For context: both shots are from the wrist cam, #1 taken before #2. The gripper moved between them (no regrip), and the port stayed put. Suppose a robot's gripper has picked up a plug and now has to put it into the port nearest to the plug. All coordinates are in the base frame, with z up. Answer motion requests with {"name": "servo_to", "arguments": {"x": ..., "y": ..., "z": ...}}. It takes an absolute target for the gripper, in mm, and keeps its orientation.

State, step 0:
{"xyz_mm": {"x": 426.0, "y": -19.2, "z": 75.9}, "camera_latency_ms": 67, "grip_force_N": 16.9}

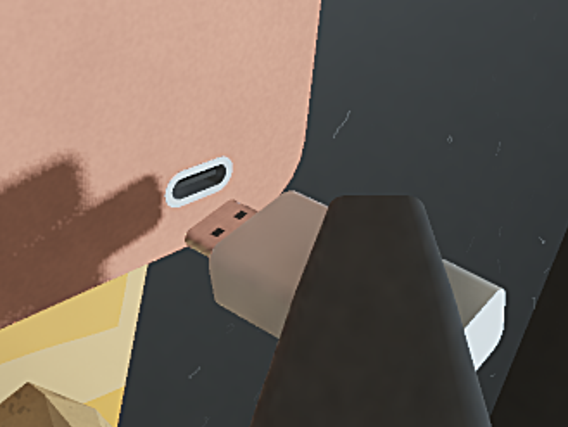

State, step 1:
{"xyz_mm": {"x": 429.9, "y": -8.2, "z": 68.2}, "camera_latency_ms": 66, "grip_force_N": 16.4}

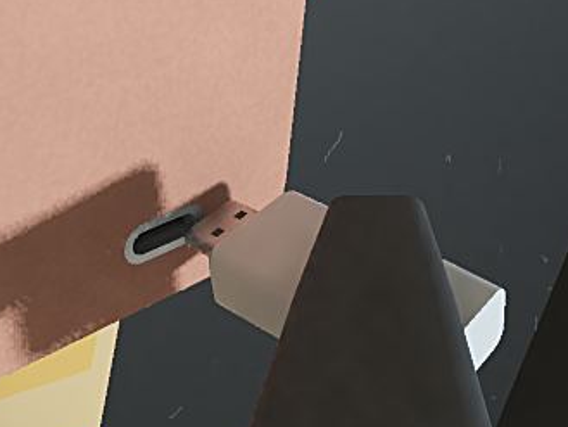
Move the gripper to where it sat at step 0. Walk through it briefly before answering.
Now at {"x": 429.9, "y": -8.2, "z": 68.2}
Move by {"x": -3.9, "y": -11.0, "z": 7.7}
x: 429.9 - 3.9 = 426.0
y: -8.2 - 11.0 = -19.2
z: 68.2 + 7.7 = 75.9
Final answer: {"name": "servo_to", "arguments": {"x": 426.0, "y": -19.2, "z": 75.9}}

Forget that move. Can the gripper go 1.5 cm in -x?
{"name": "servo_to", "arguments": {"x": 414.9, "y": -8.2, "z": 68.2}}
